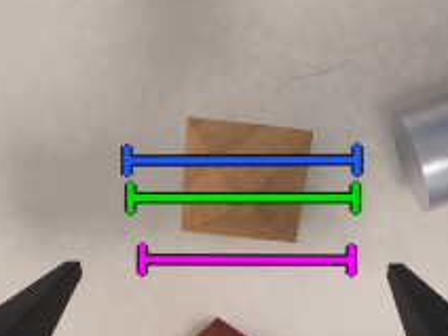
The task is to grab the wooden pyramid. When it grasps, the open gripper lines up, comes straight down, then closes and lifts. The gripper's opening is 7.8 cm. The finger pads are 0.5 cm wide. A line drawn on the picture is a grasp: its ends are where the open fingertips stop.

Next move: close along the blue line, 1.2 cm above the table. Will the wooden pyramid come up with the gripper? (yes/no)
no
